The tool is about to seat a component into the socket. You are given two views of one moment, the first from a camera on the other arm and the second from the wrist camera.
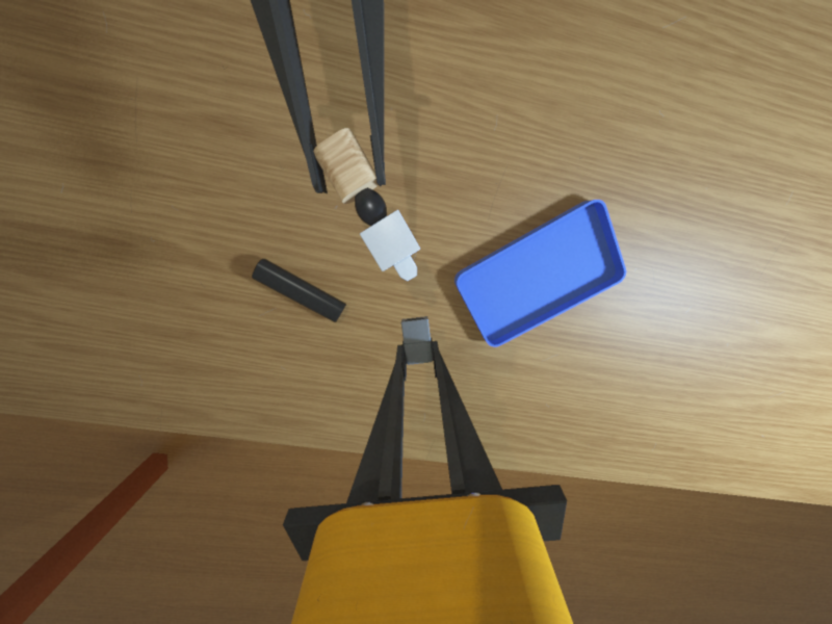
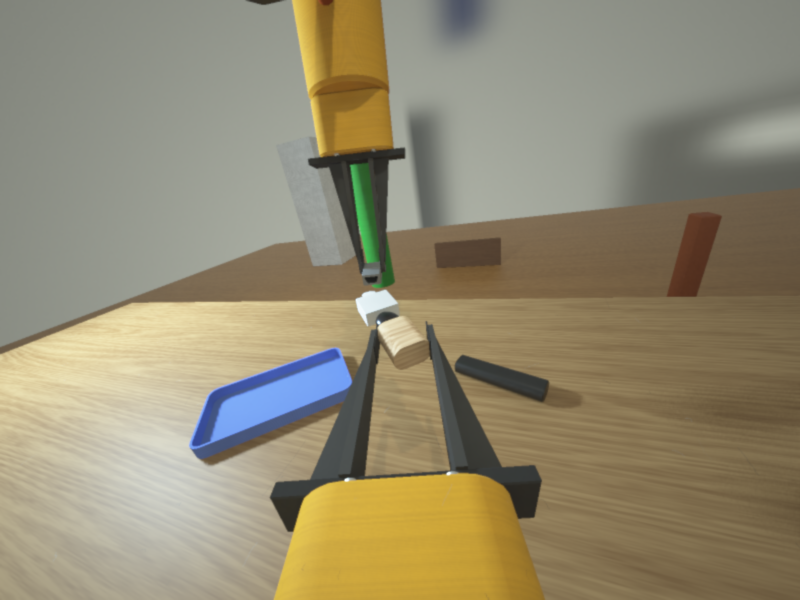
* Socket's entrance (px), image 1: (414, 319)
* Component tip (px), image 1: (412, 278)
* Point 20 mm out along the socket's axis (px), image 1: (411, 290)
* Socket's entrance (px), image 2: (371, 279)
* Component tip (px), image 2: (367, 293)
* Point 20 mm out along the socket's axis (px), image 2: (370, 289)
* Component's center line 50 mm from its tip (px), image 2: (387, 320)
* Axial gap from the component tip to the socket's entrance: 28 mm
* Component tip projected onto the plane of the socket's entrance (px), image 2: (369, 279)
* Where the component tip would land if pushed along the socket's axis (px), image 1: (417, 319)

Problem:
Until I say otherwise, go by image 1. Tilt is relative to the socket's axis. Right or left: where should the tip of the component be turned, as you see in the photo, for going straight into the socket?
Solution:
left

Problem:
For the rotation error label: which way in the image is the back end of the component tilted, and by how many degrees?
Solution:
Left, 24°

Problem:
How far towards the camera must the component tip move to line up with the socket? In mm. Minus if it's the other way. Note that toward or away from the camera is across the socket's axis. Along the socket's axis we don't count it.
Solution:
-1

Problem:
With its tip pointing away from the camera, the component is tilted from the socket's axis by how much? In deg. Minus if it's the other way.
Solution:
1

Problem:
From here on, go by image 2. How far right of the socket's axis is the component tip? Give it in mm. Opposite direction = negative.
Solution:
-2

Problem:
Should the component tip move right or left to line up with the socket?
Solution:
Right
